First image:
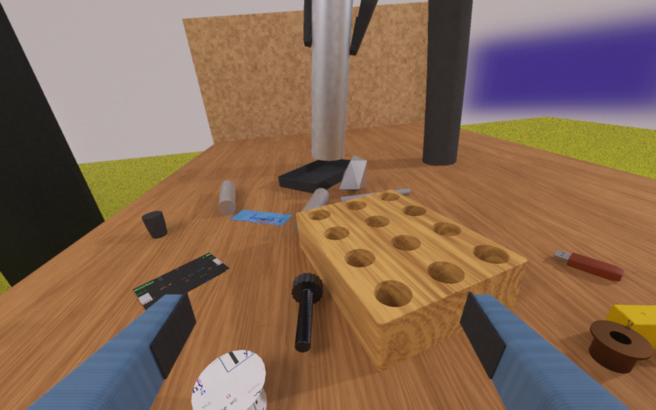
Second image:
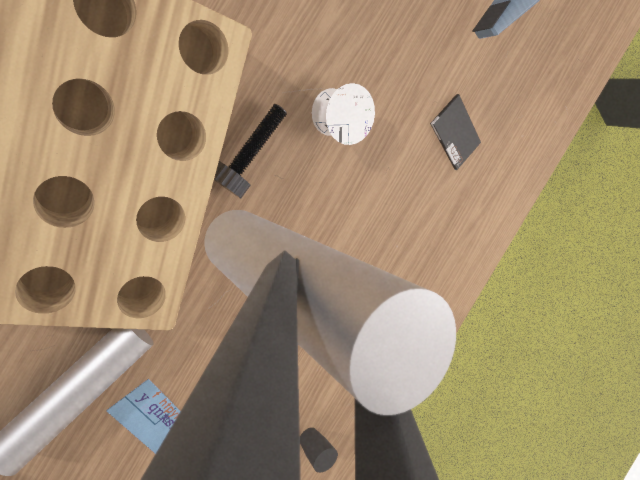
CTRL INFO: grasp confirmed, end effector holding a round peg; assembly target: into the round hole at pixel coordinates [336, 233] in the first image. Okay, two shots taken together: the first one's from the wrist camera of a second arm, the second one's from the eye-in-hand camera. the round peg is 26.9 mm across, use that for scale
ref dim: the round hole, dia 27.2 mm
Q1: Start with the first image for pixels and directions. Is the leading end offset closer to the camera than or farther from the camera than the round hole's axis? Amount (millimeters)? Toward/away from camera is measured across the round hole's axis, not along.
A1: Closer, 18 mm

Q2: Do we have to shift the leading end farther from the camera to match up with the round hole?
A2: Yes

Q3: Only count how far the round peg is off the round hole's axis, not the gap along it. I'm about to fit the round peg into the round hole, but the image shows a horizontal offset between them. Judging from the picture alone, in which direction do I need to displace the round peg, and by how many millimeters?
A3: Right, 3 mm.

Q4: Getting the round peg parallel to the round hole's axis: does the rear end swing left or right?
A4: Left

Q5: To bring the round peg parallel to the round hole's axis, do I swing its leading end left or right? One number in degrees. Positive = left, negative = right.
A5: -6

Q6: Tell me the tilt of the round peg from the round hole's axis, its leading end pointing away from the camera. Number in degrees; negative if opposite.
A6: 3

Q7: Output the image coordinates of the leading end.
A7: (327, 155)

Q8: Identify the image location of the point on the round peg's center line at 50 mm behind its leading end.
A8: (329, 90)

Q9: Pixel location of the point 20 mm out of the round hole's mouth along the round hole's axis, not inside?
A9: (335, 215)

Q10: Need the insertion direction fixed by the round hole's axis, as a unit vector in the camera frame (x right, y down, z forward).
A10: [0.08, 0.91, 0.41]

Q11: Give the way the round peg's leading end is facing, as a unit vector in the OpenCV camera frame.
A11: [-0.03, 0.89, 0.46]

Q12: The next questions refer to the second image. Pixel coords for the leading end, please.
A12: (236, 241)

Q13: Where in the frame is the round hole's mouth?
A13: (161, 219)

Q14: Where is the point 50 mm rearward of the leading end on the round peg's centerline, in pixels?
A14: (283, 272)

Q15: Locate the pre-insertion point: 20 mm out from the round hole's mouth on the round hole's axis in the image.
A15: (169, 229)

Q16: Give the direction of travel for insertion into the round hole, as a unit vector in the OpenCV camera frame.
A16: [-0.51, -0.30, 0.81]

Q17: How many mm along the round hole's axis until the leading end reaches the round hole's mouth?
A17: 86 mm

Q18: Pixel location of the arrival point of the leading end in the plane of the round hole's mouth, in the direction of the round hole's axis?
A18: (183, 196)

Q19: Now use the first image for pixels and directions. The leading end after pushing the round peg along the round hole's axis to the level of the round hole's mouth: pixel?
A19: (334, 242)
